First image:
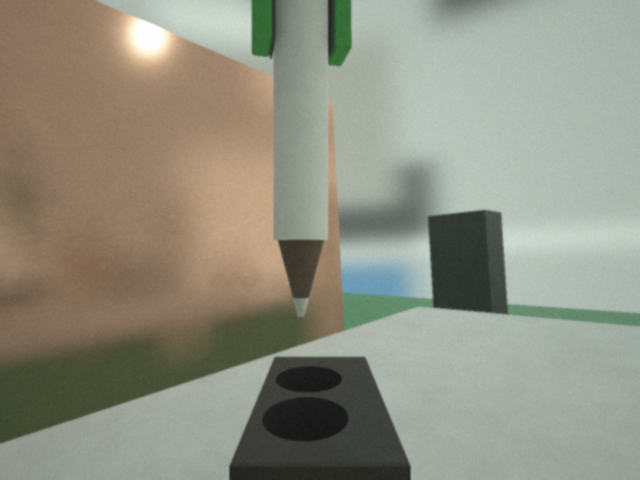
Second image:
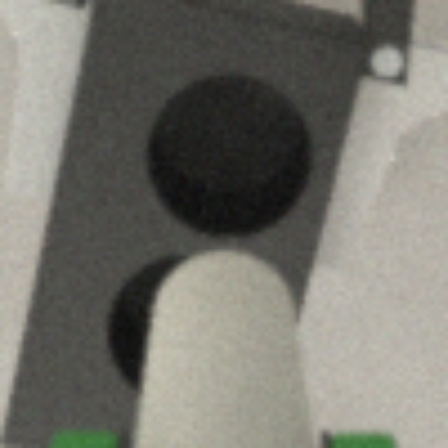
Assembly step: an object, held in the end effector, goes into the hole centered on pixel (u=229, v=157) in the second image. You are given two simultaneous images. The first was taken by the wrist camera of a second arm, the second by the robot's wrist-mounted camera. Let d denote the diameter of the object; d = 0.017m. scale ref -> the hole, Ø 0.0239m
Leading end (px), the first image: [300, 316]
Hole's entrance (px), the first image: [305, 416]
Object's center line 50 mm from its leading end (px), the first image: [300, 156]
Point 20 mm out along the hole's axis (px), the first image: [305, 343]
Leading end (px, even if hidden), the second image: [224, 274]
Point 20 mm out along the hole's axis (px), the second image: [229, 184]
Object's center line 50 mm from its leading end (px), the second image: [224, 384]
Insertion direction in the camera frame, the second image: [0.00, -0.31, 0.95]
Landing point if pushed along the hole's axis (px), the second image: [225, 232]
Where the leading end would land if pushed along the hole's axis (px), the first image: [300, 398]

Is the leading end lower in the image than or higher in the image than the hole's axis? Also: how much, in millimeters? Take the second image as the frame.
Lower, 11 mm

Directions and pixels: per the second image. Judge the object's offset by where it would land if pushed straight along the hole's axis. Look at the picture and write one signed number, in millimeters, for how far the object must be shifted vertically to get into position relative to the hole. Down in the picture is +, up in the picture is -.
-11 mm

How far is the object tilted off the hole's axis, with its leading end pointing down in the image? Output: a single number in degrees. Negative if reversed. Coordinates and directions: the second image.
0.5

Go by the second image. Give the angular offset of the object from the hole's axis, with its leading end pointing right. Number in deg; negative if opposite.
-0.2

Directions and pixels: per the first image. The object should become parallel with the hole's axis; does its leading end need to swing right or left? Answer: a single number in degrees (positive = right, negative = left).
-0.1
